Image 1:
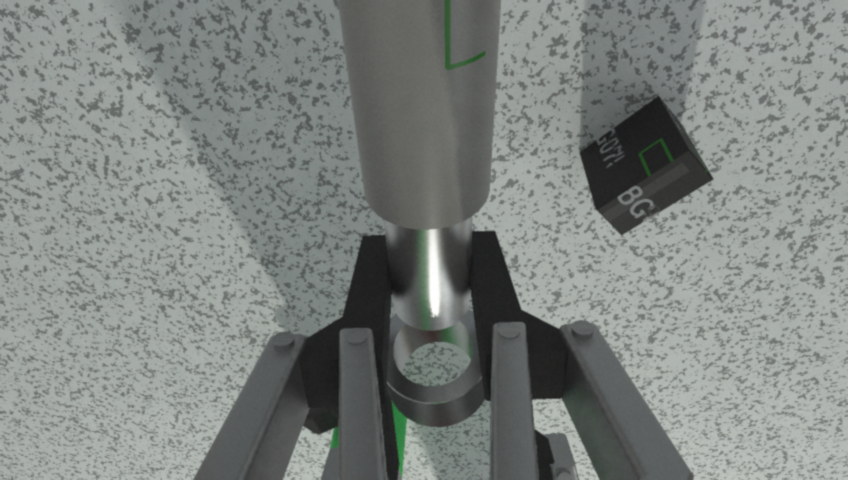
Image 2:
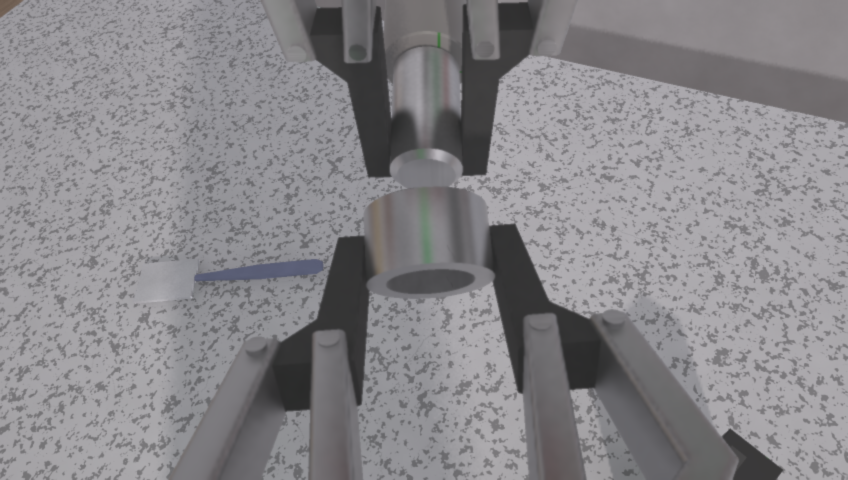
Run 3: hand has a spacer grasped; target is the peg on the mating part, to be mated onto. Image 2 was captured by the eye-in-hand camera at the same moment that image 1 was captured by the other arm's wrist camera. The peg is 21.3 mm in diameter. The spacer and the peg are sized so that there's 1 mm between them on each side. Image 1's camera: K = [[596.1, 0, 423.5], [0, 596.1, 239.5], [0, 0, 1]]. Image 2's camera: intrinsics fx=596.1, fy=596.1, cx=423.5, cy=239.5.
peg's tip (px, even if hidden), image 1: [431, 303]
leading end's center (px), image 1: [432, 348]
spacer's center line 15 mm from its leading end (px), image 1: [437, 368]
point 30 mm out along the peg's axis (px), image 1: [433, 362]
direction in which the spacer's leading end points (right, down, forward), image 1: [-0.10, -0.58, -0.81]
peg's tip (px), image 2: [426, 176]
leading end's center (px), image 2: [425, 211]
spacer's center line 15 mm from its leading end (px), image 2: [429, 264]
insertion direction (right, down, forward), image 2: [0.00, -0.88, 0.47]
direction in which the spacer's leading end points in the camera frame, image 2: [-0.07, -0.94, 0.34]
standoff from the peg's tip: 1.49 cm
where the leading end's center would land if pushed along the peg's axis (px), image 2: [425, 166]
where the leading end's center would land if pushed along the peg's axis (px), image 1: [431, 317]
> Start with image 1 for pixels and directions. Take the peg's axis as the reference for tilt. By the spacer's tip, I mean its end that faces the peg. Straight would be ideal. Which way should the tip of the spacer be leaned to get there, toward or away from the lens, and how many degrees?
Away from the lens, 8°
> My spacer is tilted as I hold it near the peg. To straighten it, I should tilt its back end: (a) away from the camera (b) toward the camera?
b
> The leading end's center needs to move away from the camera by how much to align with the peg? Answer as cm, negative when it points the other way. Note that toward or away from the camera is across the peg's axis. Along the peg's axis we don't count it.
0.47
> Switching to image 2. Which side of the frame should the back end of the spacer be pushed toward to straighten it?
Left
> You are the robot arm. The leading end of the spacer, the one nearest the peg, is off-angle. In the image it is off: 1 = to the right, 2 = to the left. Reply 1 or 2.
2
